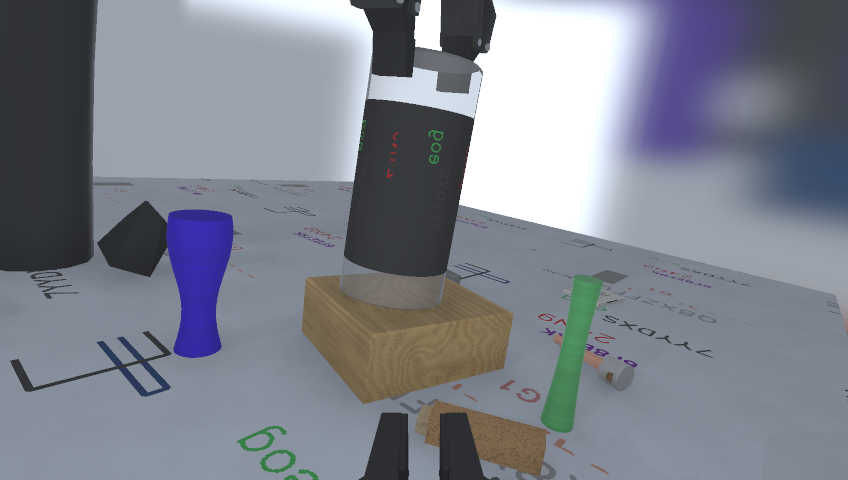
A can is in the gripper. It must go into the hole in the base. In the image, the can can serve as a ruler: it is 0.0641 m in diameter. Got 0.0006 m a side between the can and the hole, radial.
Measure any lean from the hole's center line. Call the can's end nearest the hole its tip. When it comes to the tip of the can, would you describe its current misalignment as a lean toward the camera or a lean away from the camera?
Toward

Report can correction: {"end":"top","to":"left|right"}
{"end":"top","to":"left"}

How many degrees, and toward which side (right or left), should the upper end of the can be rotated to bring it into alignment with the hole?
2° to the left
